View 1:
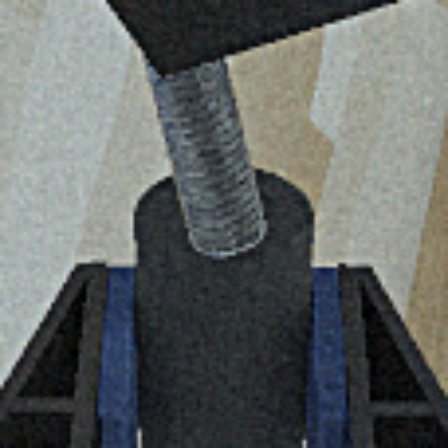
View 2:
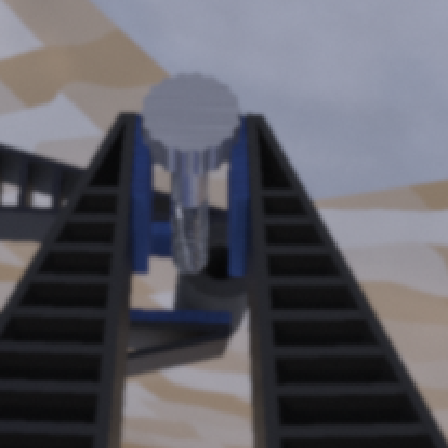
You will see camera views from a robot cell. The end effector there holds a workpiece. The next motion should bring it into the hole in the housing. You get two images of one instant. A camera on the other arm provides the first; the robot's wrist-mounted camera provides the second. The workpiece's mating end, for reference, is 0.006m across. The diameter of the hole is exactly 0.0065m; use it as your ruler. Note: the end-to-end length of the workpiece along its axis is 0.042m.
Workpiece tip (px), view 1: [228, 235]
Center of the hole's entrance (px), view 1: [224, 209]
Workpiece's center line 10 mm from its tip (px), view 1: [202, 128]
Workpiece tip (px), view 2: [189, 259]
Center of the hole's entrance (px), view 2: [220, 260]
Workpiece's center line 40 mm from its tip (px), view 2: [190, 119]
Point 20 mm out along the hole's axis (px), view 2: [229, 221]
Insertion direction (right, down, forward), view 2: [-0.04, 0.47, 0.88]
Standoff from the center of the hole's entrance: 1.2 mm
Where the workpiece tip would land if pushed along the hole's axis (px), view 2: [188, 262]
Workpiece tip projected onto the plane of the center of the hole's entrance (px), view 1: [228, 248]
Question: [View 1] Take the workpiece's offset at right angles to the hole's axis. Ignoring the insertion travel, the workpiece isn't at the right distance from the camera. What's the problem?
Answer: It's too close to the camera.
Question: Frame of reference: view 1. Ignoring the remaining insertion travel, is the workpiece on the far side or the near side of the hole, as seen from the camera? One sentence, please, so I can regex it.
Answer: It is on the near side.
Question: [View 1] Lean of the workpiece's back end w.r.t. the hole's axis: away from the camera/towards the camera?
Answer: Towards
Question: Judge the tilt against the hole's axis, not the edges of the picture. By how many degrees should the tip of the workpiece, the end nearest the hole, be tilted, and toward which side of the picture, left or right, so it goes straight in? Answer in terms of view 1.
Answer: 11.9° to the left
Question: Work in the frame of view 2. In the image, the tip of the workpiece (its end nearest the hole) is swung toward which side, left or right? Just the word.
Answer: right
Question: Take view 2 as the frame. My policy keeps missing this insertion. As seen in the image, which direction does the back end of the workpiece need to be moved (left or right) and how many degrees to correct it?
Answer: Right, 4.5 degrees
